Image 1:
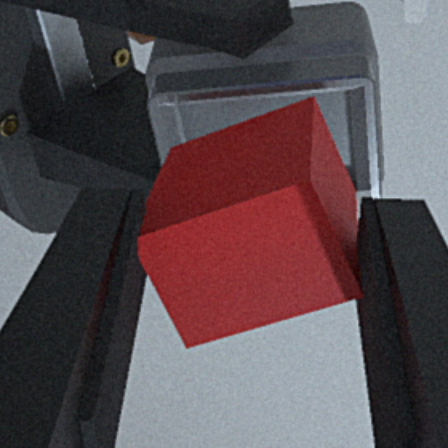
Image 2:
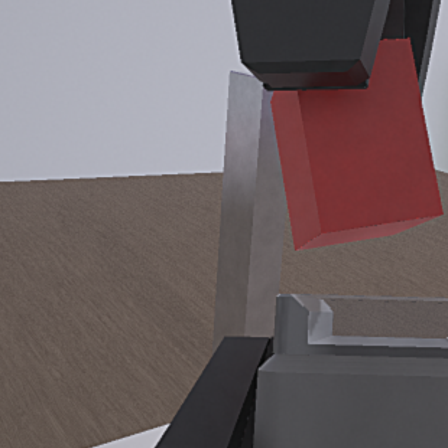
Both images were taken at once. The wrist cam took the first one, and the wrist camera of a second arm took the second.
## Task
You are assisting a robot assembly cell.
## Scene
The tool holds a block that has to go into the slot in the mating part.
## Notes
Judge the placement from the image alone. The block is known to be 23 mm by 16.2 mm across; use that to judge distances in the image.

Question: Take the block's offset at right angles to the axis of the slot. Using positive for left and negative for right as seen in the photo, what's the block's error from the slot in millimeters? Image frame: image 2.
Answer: +6 mm
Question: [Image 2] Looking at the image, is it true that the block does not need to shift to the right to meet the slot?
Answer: No
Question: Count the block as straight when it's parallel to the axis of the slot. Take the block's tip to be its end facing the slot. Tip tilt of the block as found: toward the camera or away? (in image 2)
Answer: As found, the tip is tilted 3° away from the camera.
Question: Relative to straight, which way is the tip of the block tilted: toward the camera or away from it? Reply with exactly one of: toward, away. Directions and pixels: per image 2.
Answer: away
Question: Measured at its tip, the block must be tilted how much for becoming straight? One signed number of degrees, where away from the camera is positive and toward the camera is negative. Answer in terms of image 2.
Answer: -3°
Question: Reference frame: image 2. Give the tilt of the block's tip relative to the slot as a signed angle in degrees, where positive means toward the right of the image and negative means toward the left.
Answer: +12°
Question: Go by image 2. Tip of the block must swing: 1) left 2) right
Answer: 1
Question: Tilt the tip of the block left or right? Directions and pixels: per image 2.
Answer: Left
